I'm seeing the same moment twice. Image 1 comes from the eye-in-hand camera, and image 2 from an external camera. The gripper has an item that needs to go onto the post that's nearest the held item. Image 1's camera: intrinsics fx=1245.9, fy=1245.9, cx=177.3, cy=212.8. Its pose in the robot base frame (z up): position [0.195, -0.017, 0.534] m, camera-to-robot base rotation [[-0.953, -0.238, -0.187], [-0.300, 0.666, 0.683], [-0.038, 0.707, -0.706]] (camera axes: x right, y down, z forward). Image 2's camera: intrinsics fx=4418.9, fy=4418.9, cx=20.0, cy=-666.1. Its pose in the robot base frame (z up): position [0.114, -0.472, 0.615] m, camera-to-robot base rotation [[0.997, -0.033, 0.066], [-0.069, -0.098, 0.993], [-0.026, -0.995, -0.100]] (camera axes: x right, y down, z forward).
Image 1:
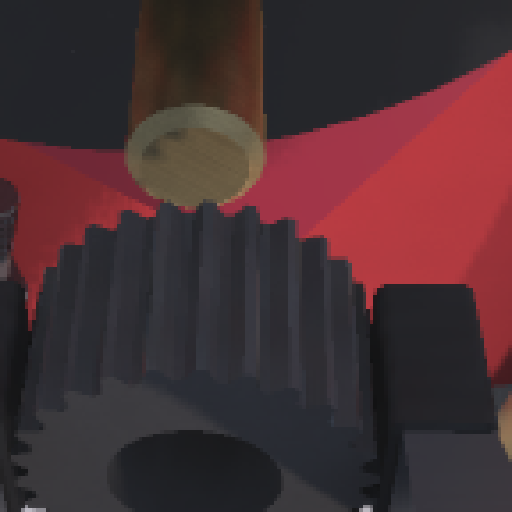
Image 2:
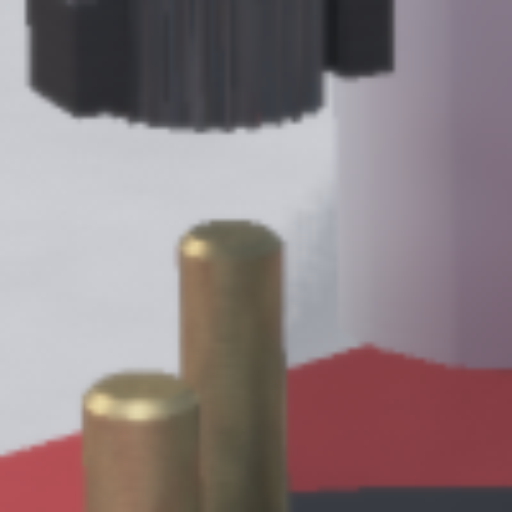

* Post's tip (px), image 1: [194, 168]
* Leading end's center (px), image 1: [202, 316]
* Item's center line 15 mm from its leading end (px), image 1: [194, 466]
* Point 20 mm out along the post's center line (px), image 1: [187, 335]
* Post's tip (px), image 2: [230, 232]
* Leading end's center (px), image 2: [211, 102]
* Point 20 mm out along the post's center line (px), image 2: [226, 74]
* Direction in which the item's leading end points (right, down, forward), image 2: [0.02, 1.00, 0.08]
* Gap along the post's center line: 15.9 mm
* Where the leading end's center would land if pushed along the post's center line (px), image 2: [213, 228]
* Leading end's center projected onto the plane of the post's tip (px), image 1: [206, 187]

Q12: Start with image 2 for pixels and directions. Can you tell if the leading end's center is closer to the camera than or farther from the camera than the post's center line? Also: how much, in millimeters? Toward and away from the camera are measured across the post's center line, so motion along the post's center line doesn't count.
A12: Farther, 1.8 mm

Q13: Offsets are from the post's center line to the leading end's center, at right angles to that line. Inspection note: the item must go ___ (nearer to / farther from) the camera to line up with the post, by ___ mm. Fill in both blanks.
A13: Nearer to, 1.8 mm

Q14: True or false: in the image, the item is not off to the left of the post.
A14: False

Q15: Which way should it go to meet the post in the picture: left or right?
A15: Right

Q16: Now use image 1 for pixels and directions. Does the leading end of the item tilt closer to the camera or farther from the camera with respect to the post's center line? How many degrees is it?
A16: Closer, 1°

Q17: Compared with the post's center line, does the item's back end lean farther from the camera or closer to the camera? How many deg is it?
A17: Farther, 1°
